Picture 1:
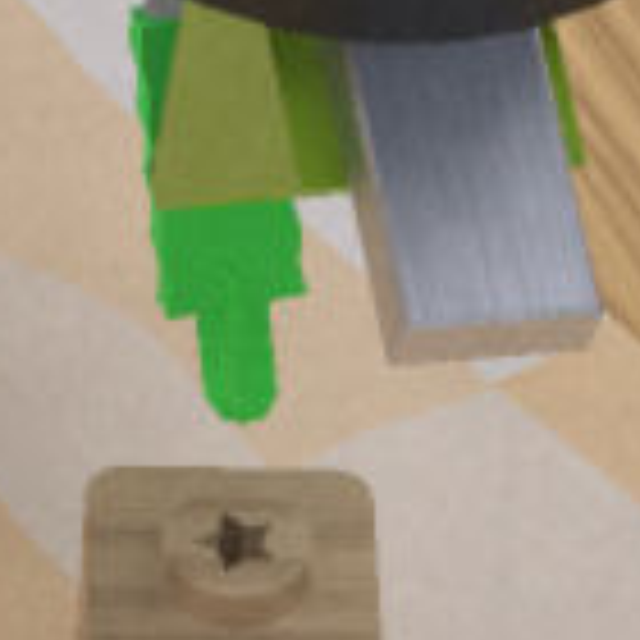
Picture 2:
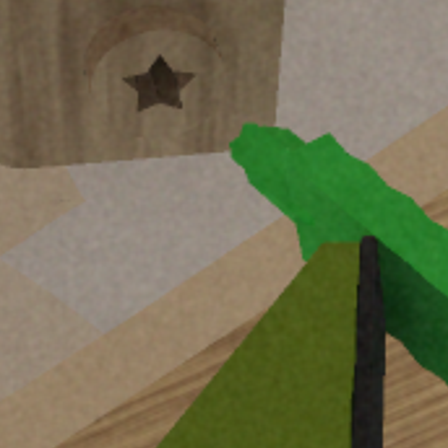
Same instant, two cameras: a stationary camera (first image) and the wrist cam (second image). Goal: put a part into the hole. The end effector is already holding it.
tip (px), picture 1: x=245, y=416
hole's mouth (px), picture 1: x=237, y=542
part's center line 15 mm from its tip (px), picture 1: x=226, y=236
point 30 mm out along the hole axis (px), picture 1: x=261, y=255
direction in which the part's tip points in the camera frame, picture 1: [0.12, 0.86, 0.50]
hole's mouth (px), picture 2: x=159, y=86
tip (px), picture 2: x=247, y=139
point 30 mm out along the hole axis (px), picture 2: x=234, y=341
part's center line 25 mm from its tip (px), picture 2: x=431, y=295
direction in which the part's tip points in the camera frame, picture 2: [-0.63, -0.54, 0.56]
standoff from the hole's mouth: 0.8 cm
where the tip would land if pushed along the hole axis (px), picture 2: x=228, y=84
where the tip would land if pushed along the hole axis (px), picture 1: x=239, y=486

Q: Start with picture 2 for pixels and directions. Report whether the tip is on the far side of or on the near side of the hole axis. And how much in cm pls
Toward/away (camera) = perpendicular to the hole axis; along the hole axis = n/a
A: far side, 0.2 cm

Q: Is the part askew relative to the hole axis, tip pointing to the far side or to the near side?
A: far side

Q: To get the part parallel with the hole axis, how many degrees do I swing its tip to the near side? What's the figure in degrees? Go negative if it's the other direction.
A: 3.0

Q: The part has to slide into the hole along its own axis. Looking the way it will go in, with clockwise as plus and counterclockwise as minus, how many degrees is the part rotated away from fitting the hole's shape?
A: -11.2°

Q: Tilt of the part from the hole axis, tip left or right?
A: left

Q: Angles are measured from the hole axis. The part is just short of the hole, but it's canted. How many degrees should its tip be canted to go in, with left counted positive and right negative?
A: -20.9°
